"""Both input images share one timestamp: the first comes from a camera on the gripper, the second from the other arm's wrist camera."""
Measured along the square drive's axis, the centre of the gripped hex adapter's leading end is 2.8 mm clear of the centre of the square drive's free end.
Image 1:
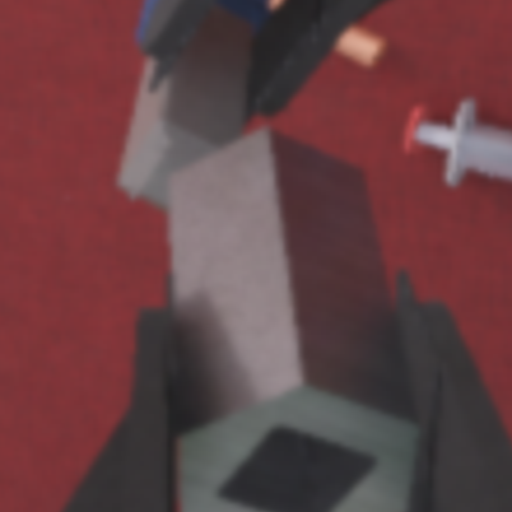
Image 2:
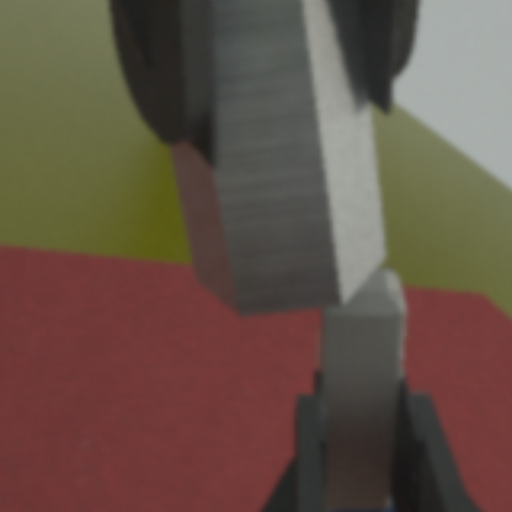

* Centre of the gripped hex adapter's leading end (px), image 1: (265, 214)
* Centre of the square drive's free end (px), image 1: (176, 184)
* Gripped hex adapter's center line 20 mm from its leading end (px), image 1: (283, 358)
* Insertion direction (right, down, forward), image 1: [0.10, -0.51, 0.86]
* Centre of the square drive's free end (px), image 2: (362, 279)
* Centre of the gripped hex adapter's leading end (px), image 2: (290, 271)
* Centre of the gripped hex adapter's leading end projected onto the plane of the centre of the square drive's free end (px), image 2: (290, 293)
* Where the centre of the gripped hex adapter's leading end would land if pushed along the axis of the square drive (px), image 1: (266, 198)

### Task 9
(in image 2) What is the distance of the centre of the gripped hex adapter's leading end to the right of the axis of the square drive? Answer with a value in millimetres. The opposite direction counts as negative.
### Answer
-8

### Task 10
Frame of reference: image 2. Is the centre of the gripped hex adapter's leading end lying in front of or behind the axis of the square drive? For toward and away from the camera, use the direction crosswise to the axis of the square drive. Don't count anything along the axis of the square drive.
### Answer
In front

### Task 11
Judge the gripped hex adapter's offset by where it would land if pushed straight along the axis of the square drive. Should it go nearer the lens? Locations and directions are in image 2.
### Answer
No

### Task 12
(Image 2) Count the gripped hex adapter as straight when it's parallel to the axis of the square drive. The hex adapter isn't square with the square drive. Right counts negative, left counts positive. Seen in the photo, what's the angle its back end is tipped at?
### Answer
8°

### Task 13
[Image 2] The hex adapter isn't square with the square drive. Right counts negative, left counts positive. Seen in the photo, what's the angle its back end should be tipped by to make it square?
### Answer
-8°
